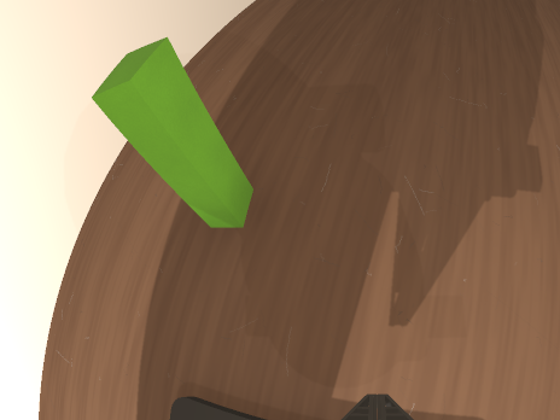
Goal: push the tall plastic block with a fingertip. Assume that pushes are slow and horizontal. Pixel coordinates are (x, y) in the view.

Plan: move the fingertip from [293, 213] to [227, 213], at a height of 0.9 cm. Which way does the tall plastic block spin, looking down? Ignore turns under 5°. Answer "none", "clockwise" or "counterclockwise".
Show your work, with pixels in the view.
In the view, it goes mostly left.
The center of mass is at [188, 151]. Projected to the push's height, it's at [225, 199].
The push's line passes below the center of mass.
Pushing left, below the center of mass, turns it clockwise.
Answer: clockwise
